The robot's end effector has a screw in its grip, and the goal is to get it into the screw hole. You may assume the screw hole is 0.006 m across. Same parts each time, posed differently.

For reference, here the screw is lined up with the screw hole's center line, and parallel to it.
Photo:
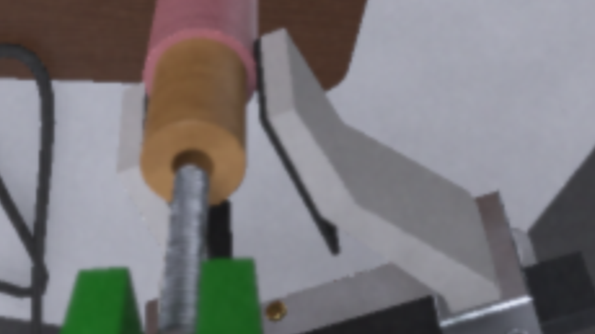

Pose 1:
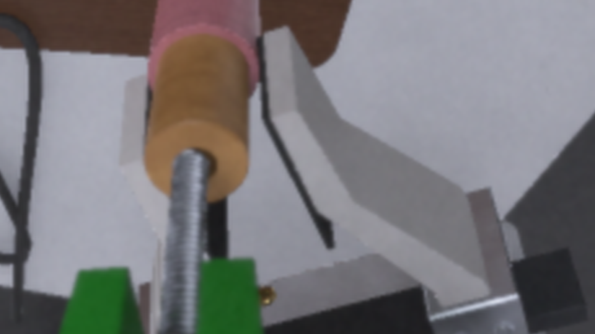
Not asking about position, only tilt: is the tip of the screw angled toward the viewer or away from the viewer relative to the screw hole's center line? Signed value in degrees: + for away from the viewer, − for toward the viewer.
-3.3
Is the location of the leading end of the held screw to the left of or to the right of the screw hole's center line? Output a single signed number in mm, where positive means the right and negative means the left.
-0.8
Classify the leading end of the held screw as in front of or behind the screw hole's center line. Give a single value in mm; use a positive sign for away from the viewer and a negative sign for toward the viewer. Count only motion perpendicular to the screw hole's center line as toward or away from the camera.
-4.1
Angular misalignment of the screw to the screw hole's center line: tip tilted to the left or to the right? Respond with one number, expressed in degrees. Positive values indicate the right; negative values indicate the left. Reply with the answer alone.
-0.4
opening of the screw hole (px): (196, 164)
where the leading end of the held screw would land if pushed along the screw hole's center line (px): (192, 141)
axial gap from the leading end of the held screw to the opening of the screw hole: 5.1 mm

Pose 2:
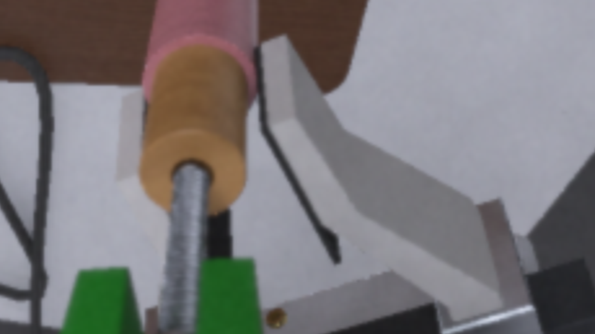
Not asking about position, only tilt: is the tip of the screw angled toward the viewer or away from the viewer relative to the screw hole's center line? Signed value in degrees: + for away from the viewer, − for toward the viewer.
0.0
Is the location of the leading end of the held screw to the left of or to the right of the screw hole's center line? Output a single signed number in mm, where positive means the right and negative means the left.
-0.1
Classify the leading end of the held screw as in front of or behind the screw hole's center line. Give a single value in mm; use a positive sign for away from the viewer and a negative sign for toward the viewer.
0.1
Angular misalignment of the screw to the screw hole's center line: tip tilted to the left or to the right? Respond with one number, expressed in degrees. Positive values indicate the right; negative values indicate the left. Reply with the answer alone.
0.0
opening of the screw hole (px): (192, 176)
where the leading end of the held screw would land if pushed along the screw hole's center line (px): (191, 176)
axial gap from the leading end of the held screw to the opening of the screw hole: 0.6 mm
